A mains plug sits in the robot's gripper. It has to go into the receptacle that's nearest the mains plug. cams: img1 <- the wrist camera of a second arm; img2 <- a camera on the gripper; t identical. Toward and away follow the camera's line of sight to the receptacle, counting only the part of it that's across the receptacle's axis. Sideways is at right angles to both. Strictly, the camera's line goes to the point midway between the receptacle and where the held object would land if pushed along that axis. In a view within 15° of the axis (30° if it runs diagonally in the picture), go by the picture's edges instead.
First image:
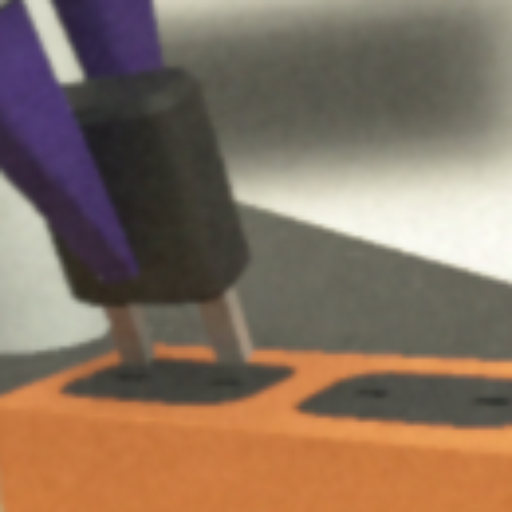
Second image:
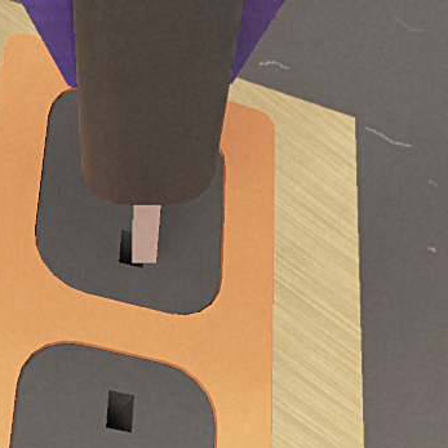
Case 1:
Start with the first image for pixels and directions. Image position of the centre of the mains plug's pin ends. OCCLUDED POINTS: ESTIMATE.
(186, 360)
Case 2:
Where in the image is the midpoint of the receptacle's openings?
(176, 379)
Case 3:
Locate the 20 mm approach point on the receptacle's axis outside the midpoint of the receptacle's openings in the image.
(168, 283)
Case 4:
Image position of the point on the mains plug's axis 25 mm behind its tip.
(151, 252)
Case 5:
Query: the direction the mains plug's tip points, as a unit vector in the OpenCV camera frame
[0.32, 0.85, 0.41]
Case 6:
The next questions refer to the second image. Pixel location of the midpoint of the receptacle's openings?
(135, 197)
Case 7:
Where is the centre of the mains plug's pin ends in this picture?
(143, 196)
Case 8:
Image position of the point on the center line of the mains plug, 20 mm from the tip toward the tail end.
(147, 106)
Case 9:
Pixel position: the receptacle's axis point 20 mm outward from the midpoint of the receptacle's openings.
(181, 120)
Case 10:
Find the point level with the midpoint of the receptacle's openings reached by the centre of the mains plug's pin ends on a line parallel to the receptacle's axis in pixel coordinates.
(134, 210)
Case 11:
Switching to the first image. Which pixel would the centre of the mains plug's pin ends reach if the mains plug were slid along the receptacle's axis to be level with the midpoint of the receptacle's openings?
(188, 380)
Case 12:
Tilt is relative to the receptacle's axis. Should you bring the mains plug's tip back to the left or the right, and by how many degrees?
The left, 12°
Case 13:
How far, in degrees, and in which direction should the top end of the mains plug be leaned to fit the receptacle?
12° to the right
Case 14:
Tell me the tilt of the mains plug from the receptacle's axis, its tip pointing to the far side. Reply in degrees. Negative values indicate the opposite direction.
16
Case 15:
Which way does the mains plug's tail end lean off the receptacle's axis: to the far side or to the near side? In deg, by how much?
16° to the near side
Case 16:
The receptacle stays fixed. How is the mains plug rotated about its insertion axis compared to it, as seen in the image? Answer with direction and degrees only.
counterclockwise 4 degrees
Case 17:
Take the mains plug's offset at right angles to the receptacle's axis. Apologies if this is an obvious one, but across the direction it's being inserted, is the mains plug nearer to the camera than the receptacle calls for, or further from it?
nearer
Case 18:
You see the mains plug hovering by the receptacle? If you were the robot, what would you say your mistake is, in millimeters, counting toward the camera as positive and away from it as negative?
+2 mm
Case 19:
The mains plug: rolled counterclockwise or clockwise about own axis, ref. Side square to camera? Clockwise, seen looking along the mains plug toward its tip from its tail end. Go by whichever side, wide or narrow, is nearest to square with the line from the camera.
clockwise
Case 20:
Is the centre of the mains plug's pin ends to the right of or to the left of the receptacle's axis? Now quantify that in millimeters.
2 mm right
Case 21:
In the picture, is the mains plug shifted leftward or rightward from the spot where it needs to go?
It's shifted rightward.
